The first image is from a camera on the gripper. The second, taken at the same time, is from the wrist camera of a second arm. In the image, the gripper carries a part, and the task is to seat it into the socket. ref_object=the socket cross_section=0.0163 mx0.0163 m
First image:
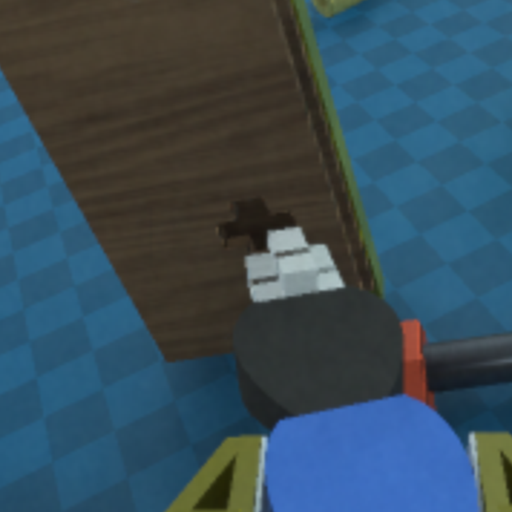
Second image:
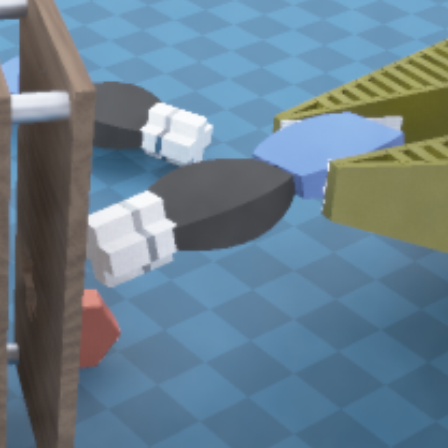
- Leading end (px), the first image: (286, 262)
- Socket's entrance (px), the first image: (257, 230)
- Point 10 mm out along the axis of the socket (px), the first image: (252, 262)
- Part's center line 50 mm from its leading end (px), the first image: (346, 429)
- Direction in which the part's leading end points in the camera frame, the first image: [-0.28, -0.45, 0.85]
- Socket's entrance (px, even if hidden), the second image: (45, 281)
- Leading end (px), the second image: (95, 253)
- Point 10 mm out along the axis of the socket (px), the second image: (90, 277)
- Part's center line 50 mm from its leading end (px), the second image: (283, 173)
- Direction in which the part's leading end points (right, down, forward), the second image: [-0.89, 0.37, -0.25]
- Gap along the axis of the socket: 13 mm
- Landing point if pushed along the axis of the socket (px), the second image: (38, 258)
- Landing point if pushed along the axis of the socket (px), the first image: (291, 222)
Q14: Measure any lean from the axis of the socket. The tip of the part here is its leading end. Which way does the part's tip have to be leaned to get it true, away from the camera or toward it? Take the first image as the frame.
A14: Toward
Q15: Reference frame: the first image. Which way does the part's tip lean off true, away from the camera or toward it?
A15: Away
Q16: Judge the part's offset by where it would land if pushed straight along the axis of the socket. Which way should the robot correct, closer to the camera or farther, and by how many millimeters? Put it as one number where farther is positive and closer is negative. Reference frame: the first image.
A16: +4 mm
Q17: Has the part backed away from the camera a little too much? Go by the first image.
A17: No
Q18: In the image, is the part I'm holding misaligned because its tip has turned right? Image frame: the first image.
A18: No
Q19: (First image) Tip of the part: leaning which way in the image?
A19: Left
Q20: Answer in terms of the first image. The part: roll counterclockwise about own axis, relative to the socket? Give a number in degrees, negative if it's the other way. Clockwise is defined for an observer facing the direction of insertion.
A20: -12.0
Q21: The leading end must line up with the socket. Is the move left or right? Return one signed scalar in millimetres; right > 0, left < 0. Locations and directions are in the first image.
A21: -7
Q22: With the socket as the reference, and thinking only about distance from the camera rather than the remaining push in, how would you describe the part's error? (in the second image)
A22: Further from the camera than the target
